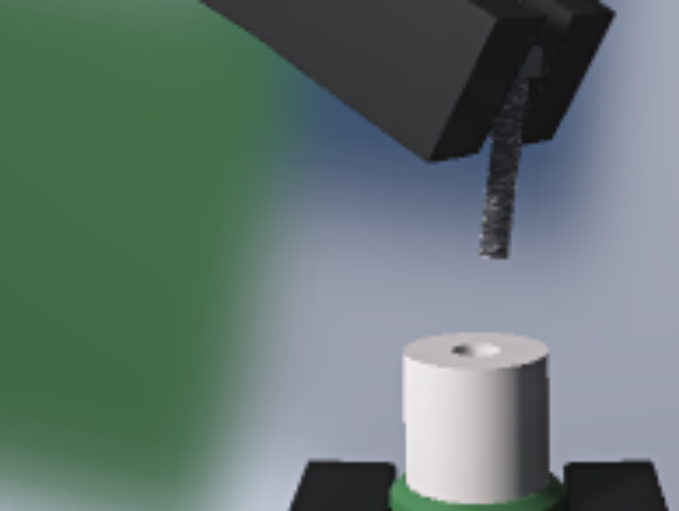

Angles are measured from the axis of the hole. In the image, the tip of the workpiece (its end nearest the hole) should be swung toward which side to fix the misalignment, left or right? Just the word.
right
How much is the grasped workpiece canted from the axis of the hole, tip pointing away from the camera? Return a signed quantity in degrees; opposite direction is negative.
5
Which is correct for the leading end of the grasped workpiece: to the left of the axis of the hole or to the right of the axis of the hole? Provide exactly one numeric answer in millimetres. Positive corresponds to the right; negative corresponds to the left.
1.7
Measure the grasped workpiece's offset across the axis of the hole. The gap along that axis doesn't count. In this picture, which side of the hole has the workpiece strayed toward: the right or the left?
It has strayed toward the right.
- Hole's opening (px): (475, 350)
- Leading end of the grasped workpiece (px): (493, 255)
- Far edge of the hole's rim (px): (475, 344)
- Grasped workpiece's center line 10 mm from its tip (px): (505, 152)
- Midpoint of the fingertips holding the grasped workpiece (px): (526, 84)
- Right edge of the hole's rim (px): (500, 349)
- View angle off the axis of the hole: 75°
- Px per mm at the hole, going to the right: 10.8
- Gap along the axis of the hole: 9.4 mm
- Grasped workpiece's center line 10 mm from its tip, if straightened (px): (492, 150)
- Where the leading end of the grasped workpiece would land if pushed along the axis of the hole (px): (494, 351)
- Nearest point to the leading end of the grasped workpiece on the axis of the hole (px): (474, 254)
